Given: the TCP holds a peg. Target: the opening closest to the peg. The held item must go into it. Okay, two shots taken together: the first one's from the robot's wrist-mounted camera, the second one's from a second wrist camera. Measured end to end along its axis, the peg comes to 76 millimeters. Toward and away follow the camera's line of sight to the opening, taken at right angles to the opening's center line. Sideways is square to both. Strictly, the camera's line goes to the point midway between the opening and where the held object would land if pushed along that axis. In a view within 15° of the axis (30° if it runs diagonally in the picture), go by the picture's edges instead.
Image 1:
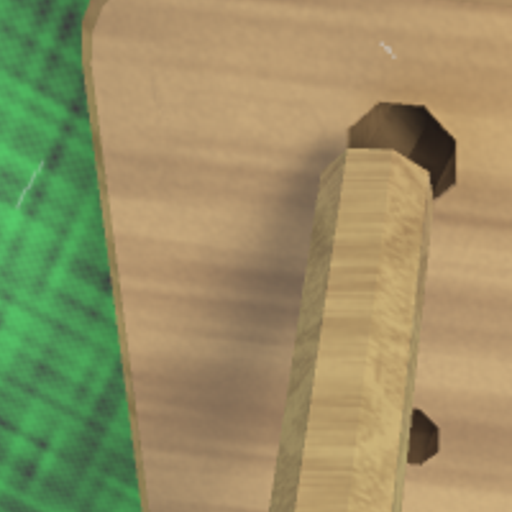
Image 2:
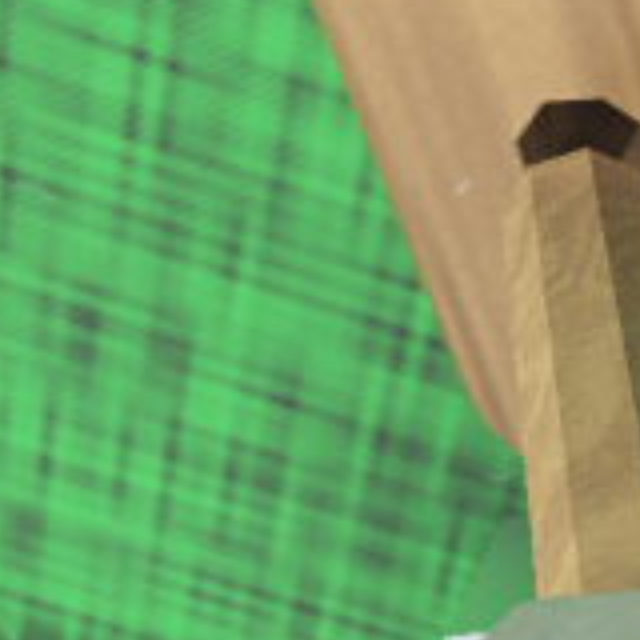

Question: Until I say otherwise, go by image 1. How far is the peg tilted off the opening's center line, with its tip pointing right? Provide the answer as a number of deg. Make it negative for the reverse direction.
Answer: -16.6
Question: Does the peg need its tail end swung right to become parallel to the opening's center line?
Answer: No
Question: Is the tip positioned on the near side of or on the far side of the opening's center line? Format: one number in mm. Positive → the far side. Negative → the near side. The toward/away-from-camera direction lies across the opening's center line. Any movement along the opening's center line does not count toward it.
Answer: 1
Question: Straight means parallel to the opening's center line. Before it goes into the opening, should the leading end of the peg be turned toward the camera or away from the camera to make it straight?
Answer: away
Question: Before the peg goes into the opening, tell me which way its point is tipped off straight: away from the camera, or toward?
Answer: Toward
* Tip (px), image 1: [378, 185]
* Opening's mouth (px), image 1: [402, 156]
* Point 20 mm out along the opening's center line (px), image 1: [348, 249]
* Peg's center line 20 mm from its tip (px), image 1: [355, 360]
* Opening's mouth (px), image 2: [593, 164]
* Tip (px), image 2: [582, 219]
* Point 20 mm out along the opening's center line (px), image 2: [497, 336]
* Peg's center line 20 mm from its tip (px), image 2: [603, 348]
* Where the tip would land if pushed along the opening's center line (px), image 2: [605, 175]
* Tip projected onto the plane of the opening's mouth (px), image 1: [392, 161]
